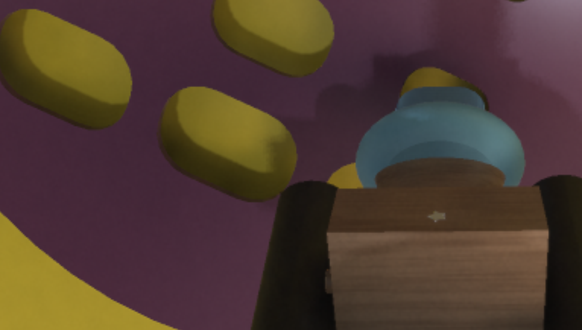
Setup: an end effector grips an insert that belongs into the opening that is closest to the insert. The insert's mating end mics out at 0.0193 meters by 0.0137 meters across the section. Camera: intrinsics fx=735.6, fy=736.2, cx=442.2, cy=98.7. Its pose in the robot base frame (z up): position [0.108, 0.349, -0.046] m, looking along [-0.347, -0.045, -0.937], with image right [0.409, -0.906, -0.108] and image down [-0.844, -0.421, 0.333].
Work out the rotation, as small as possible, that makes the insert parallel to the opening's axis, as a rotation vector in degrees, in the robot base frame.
[-8, 3, 0]

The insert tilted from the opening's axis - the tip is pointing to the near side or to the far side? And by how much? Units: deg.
4 degrees to the near side

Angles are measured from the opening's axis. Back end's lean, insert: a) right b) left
a

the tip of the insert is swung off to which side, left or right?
left

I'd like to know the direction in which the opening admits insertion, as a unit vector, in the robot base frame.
[0.00, 0.00, -1.00]

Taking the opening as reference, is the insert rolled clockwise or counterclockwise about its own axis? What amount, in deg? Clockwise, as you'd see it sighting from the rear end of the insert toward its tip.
25 degrees counterclockwise

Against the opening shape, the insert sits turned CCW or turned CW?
CCW

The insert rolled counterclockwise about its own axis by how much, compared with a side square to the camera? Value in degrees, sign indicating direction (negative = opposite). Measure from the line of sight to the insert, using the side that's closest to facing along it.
1

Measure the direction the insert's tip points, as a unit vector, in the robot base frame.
[0.05, 0.14, -0.99]

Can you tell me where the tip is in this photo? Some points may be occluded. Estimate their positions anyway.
(440, 114)

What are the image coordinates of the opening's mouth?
(443, 104)

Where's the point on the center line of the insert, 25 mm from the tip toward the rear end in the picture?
(440, 174)

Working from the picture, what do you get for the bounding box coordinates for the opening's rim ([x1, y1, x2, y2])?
[399, 67, 488, 141]

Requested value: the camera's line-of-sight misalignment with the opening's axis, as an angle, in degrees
21

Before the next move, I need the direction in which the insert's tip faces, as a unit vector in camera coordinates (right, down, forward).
[0.00, -0.43, 0.90]

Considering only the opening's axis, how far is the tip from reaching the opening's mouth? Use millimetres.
5.9 mm

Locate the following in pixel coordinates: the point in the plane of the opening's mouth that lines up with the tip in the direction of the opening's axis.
(443, 104)

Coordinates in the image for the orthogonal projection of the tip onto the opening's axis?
(440, 114)
